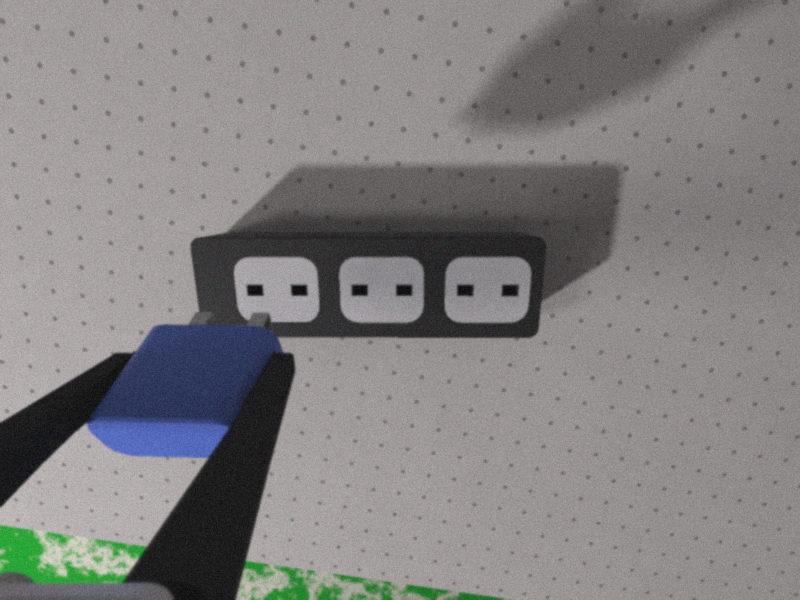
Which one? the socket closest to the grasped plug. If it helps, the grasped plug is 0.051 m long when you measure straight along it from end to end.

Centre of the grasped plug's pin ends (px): [234, 315]
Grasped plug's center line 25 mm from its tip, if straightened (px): [200, 337]
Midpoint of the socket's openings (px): [277, 290]
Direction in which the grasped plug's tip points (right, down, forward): [0.03, -0.68, 0.73]
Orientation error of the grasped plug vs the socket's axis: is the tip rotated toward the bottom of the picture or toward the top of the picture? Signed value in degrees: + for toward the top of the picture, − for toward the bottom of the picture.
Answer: 28
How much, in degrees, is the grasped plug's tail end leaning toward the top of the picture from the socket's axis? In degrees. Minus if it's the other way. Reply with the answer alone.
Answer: -28
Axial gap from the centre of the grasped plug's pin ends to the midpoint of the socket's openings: 43.5 mm
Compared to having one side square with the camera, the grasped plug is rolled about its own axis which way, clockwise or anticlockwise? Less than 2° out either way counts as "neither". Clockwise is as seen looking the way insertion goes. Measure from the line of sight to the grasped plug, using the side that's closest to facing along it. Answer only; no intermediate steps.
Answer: Anticlockwise
